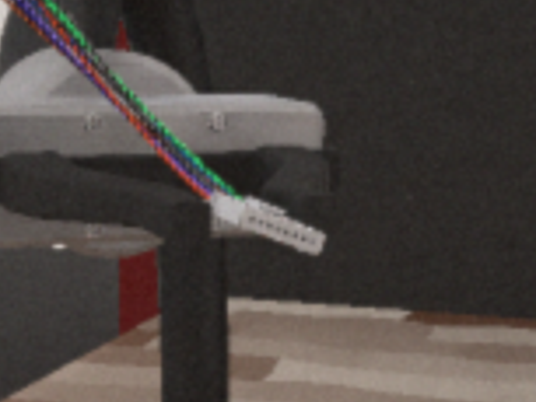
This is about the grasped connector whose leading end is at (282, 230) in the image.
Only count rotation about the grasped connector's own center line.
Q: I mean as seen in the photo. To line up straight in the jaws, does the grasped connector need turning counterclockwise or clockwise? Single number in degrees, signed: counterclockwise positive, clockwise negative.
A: 22
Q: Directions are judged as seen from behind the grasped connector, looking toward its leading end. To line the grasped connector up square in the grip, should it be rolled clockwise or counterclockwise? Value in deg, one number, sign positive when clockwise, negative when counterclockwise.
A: 22
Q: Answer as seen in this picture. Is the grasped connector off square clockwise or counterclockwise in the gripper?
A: clockwise
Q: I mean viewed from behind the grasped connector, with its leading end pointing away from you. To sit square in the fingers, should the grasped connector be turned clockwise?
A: yes
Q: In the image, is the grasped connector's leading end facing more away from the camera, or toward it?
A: toward
